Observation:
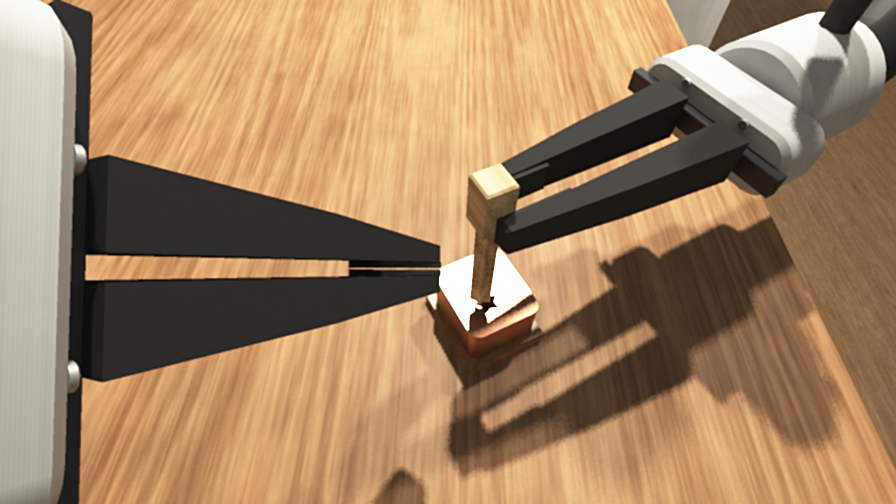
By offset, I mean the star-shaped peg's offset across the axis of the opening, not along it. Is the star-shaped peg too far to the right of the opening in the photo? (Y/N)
N
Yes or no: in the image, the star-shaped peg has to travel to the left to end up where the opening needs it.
No
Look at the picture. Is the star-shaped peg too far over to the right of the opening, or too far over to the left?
left
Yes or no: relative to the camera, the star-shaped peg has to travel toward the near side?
No
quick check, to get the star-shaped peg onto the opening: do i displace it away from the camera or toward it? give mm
away from the camera, 2 mm
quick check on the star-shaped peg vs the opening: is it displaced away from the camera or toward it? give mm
toward the camera, 2 mm
